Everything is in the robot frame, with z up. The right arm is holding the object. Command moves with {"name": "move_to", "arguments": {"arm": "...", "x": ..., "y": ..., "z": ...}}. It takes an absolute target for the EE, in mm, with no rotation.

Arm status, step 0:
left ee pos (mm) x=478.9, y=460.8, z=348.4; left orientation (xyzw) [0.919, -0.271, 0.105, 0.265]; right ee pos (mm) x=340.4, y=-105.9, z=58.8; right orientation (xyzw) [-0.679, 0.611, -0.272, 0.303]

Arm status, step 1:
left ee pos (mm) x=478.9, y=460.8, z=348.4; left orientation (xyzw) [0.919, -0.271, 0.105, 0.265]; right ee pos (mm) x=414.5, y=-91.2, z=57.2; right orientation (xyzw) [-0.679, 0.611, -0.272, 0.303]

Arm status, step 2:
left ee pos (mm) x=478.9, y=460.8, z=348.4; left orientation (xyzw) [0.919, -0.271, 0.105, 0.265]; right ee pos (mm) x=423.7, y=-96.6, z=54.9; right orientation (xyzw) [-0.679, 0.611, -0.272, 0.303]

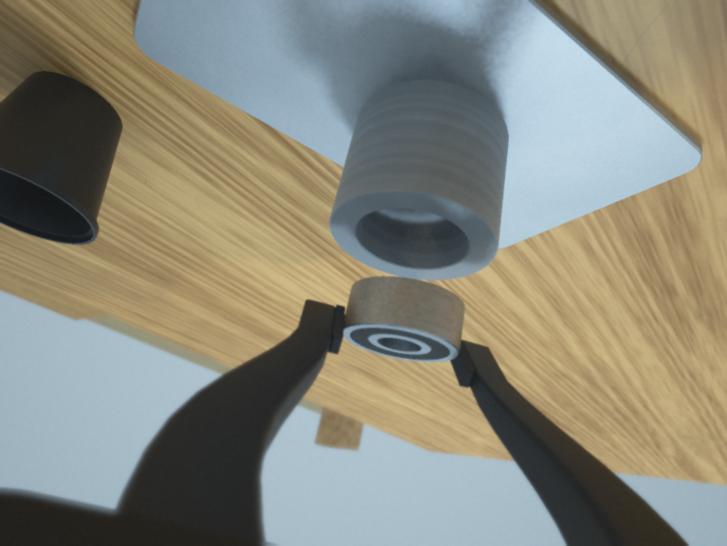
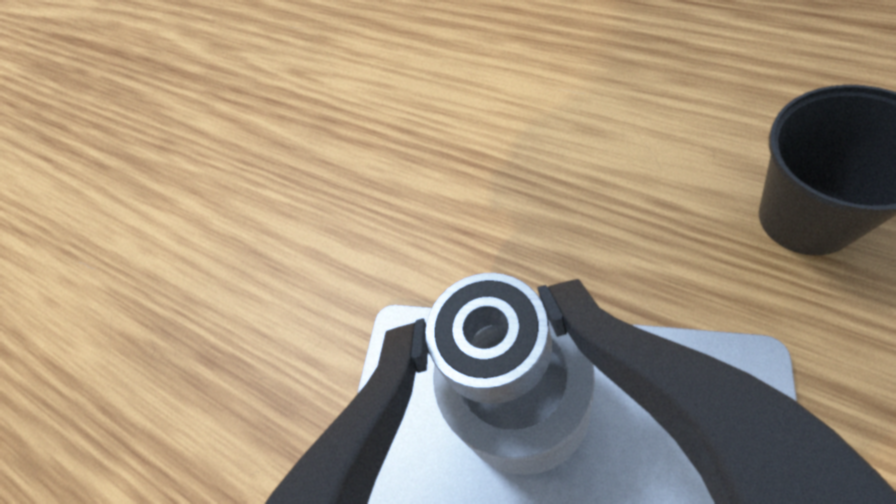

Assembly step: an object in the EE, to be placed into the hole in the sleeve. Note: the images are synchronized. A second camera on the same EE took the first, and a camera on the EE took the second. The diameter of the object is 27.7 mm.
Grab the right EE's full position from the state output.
x=423.7, y=-96.6, z=54.9
